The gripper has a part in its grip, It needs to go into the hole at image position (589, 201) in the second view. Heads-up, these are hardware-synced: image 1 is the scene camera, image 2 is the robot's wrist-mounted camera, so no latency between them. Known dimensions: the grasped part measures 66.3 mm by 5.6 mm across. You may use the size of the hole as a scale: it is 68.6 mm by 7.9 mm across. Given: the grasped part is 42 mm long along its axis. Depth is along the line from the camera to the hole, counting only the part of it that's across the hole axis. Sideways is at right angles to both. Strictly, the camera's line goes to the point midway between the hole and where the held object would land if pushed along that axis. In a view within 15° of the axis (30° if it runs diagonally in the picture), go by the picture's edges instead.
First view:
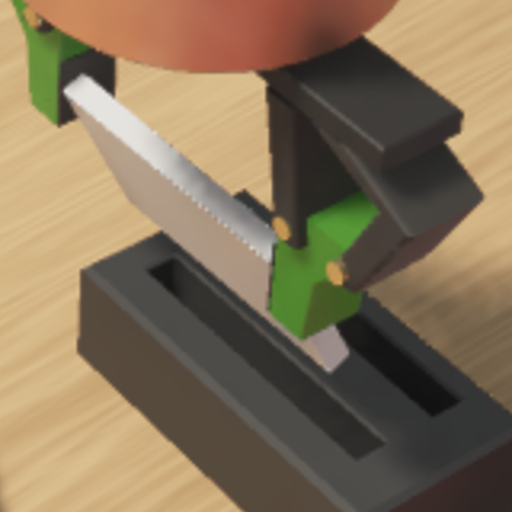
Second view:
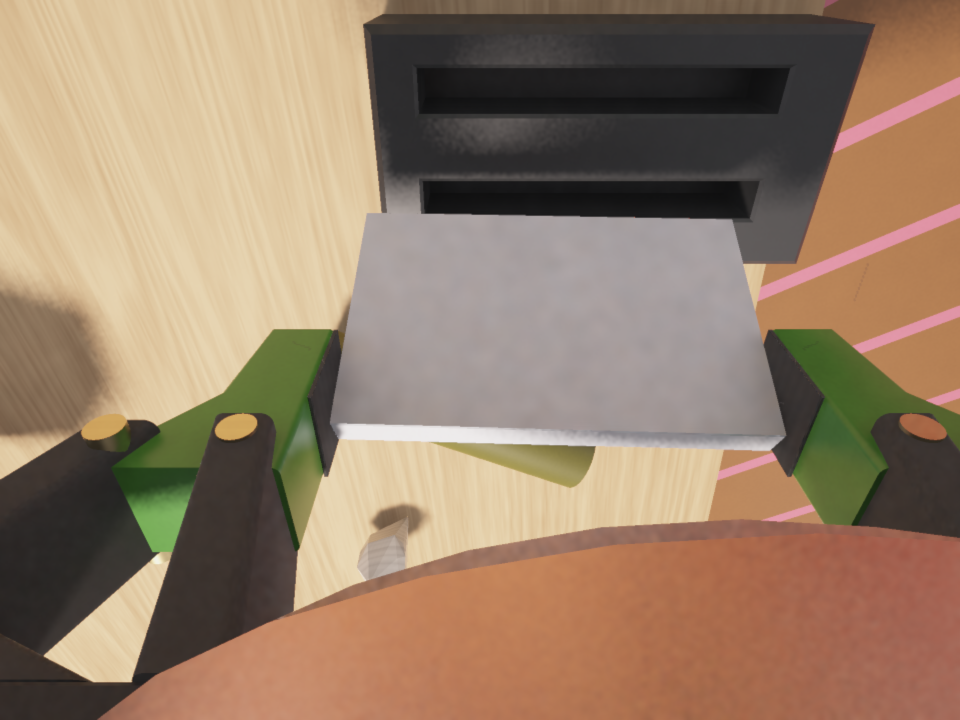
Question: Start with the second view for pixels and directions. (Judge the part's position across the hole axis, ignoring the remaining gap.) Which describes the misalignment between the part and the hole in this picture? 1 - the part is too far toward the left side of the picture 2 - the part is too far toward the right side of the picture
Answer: 1
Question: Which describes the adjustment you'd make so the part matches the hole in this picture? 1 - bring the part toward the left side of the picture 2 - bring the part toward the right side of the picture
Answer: 2
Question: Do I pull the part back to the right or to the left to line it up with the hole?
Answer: right
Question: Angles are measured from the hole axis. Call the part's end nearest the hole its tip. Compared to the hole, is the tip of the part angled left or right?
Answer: Right.
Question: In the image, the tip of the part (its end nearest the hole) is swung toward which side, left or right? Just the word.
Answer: right
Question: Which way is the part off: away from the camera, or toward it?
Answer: toward
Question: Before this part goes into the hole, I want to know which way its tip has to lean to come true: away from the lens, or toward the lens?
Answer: Away from the lens
